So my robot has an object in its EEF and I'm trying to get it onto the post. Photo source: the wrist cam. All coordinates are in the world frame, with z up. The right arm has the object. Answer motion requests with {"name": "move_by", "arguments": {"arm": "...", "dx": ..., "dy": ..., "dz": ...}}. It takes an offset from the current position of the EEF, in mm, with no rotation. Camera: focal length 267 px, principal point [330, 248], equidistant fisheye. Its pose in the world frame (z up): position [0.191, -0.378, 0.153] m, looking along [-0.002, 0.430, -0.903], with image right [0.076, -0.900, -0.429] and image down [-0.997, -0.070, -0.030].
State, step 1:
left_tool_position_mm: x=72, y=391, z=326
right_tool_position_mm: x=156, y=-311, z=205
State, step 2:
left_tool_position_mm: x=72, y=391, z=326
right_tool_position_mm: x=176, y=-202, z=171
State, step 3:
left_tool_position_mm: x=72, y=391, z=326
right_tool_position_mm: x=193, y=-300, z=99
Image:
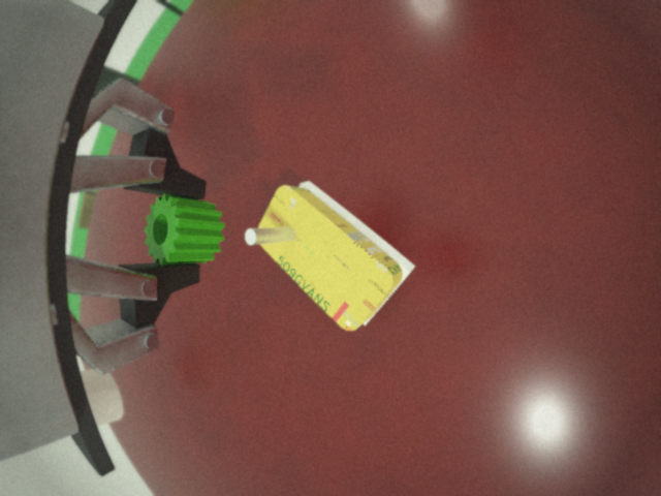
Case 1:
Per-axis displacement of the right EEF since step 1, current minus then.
x=37, y=11, z=-106

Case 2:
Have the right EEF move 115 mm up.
{"name": "move_by", "arguments": {"arm": "right", "dx": 0, "dy": 0, "dz": 115}}

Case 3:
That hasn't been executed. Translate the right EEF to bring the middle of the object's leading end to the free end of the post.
{"name": "move_by", "arguments": {"arm": "right", "dx": 0, "dy": 7, "dz": -32}}
